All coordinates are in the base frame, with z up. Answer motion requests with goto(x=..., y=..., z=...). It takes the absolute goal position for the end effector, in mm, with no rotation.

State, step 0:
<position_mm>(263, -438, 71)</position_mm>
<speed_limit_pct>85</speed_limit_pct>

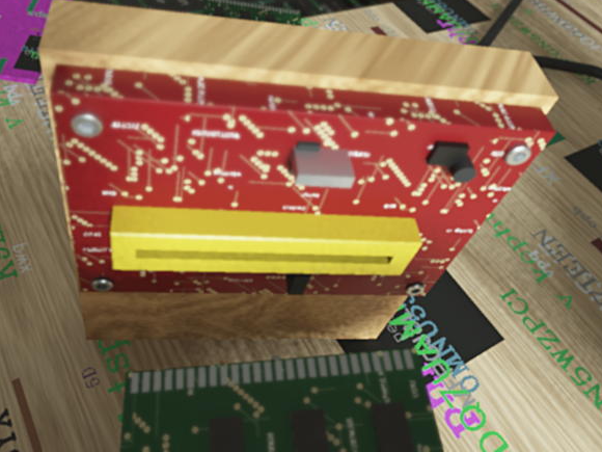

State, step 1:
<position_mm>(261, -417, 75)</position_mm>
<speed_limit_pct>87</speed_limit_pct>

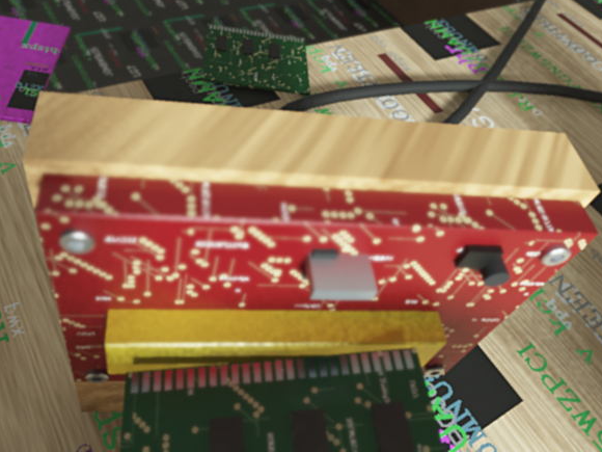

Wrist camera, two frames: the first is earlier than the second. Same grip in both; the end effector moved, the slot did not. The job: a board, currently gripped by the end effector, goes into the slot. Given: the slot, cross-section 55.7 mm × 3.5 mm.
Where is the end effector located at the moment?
(261, -417, 75)

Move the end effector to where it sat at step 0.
goto(x=263, y=-438, z=71)
